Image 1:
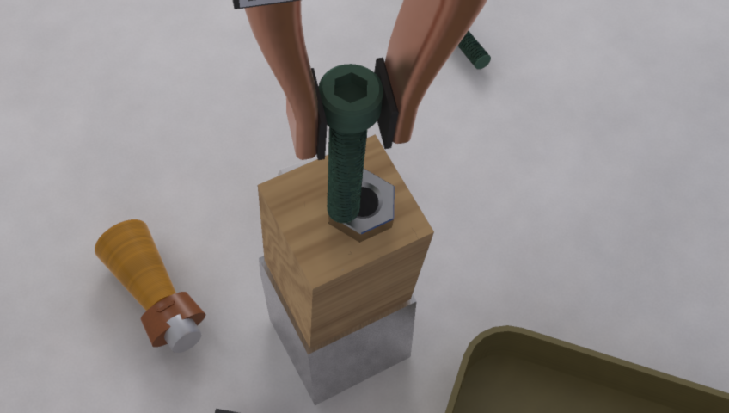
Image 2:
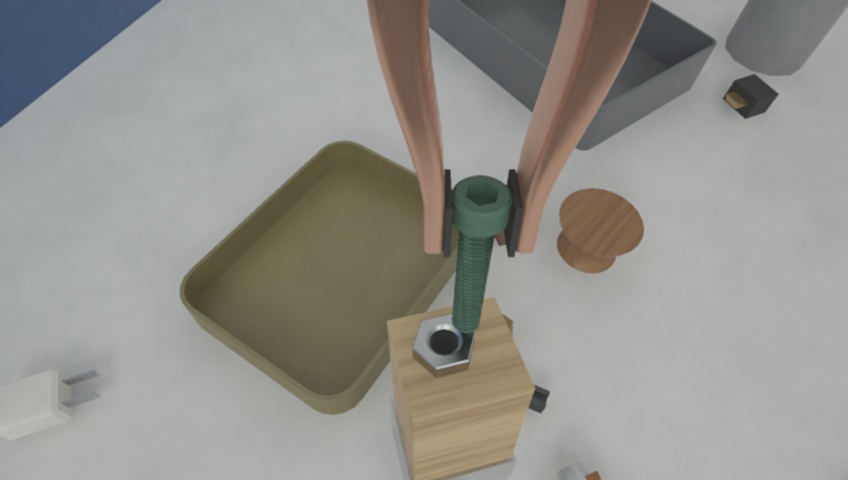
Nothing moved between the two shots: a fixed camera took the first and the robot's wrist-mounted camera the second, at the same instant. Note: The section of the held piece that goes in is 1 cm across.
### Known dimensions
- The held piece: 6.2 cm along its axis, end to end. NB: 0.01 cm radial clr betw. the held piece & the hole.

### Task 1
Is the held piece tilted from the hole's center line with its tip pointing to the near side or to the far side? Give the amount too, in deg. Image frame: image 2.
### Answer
3 degrees to the far side
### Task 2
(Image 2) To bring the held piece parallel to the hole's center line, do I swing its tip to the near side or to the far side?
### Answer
Near side
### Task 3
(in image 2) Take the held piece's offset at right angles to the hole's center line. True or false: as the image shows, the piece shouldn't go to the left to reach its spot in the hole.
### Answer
False
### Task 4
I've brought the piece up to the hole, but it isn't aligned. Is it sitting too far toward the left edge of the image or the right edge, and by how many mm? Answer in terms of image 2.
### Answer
The right edge, 6.8 mm
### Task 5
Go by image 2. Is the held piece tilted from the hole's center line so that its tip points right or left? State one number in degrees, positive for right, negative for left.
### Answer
-1
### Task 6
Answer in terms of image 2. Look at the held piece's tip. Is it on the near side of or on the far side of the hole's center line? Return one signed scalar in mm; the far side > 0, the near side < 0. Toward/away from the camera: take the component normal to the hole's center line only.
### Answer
5.1
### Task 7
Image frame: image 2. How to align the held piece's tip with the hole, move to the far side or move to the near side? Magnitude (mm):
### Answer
5.1 mm to the near side
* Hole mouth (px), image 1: (362, 200)
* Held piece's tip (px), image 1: (343, 209)
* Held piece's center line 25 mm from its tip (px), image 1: (345, 166)
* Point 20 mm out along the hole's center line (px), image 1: (367, 169)
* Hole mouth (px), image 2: (444, 339)
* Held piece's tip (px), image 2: (465, 321)
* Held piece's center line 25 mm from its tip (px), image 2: (471, 278)
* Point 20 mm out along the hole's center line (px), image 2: (446, 306)
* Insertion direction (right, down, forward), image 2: [0.00, 0.68, 0.74]
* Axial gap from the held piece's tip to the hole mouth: 5.1 mm
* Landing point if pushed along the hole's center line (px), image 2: (464, 329)
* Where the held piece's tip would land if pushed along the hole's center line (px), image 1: (342, 216)
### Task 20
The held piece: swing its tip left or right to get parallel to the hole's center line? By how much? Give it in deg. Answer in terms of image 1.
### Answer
1 degree left
